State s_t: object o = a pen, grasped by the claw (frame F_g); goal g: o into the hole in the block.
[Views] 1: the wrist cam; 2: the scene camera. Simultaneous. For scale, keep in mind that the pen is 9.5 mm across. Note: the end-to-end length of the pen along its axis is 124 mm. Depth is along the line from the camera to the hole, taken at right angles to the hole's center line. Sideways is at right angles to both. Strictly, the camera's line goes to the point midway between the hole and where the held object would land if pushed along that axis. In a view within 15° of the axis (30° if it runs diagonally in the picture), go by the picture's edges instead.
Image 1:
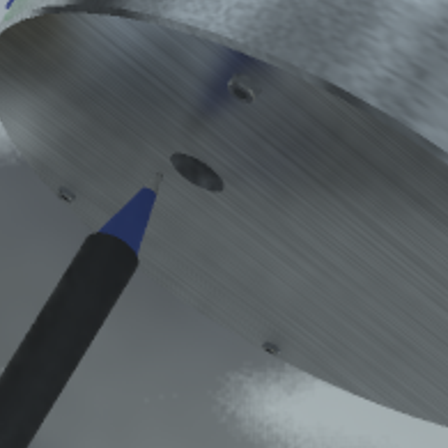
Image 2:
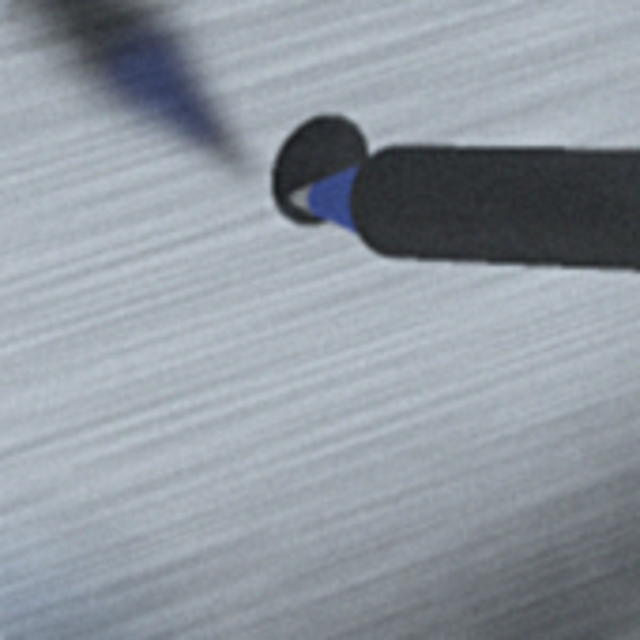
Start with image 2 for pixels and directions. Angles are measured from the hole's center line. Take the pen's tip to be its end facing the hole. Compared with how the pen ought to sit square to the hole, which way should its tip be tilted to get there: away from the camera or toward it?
Toward it
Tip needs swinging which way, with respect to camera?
Toward the camera.
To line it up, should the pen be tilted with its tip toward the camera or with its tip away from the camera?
Tilt it 12° with its tip toward the camera.
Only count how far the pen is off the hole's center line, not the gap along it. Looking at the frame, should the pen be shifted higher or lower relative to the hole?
Higher
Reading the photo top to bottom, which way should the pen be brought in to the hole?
Toward the top
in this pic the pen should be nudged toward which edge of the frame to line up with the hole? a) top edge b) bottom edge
a
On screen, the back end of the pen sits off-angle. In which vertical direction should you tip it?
Down
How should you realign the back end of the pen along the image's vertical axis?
Tilt it down
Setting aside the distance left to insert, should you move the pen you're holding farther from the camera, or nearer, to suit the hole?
Farther
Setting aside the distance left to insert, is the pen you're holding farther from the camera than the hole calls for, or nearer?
Nearer
